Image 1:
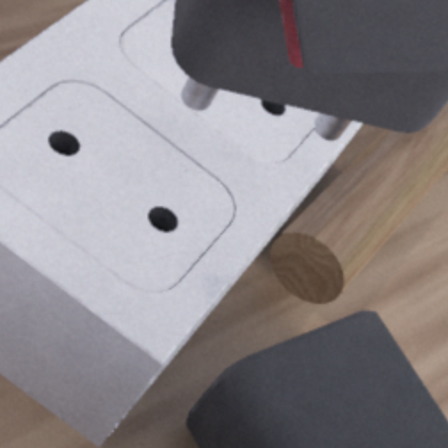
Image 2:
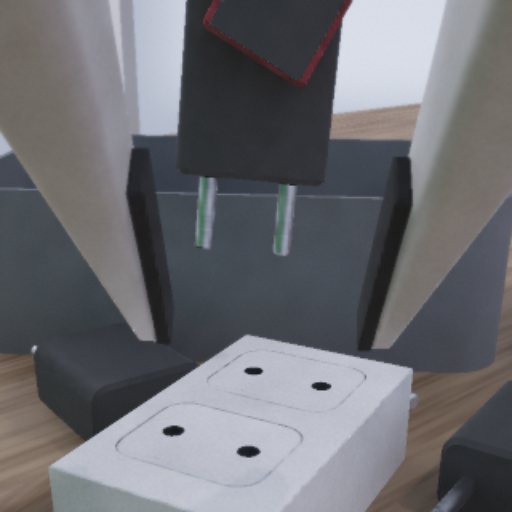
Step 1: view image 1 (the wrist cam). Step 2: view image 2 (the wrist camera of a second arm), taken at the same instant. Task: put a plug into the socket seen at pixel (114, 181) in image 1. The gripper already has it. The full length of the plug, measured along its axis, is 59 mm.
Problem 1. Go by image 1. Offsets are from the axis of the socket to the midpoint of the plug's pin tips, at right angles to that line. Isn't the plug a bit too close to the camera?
Yes
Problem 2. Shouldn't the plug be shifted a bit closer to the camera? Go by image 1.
No
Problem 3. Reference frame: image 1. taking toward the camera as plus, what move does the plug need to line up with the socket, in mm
-3.1 mm
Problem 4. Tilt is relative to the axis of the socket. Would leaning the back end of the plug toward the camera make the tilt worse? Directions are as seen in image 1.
Yes
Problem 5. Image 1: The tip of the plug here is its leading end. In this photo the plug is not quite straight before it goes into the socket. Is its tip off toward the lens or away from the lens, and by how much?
Away from the lens, 11°
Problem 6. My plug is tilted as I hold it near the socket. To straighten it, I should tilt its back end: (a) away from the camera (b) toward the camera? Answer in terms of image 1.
a
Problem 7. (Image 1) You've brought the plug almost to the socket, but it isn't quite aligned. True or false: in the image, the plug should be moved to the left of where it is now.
True
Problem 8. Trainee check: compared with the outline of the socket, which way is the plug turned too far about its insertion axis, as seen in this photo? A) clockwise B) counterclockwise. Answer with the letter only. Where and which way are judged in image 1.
B
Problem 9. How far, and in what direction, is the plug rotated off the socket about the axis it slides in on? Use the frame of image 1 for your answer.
31 degrees counterclockwise
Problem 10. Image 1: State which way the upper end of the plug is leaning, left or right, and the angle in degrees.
Left, 2 degrees
